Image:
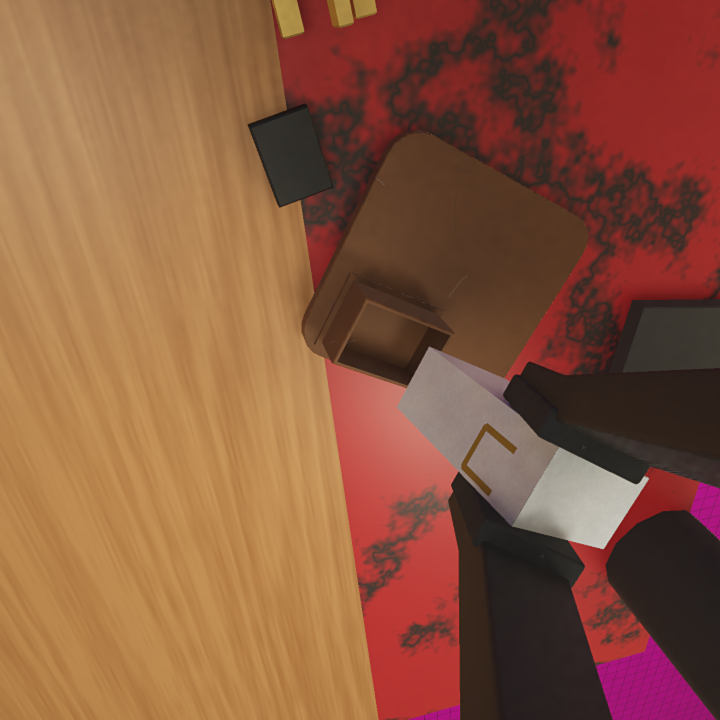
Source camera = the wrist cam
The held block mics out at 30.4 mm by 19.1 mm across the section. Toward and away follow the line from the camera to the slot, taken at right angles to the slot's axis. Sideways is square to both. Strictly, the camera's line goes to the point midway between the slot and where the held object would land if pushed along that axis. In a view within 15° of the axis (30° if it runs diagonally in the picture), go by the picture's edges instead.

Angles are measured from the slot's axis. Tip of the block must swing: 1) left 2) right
2
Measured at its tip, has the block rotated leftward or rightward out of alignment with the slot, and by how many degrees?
Leftward, 8°
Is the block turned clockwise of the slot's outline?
Yes.
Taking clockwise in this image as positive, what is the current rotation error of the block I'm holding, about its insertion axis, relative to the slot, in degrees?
+3°
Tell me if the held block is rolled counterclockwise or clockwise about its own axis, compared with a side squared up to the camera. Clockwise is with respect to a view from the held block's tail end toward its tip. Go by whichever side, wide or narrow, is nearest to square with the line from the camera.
Counterclockwise
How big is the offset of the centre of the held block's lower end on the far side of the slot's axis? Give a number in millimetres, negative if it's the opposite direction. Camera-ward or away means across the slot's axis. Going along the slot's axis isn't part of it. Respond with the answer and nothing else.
-5.1
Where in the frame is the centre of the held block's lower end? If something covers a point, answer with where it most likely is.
[453, 392]
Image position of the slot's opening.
[394, 348]
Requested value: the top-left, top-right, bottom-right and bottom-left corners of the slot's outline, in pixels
[367, 302], [450, 335], [419, 389], [337, 361]
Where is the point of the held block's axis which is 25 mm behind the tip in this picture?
[504, 435]
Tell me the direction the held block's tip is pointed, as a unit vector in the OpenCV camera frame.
[-0.38, -0.38, 0.84]
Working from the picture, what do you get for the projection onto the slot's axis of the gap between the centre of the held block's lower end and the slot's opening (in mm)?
44.9
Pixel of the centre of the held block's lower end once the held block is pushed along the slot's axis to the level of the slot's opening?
[403, 327]
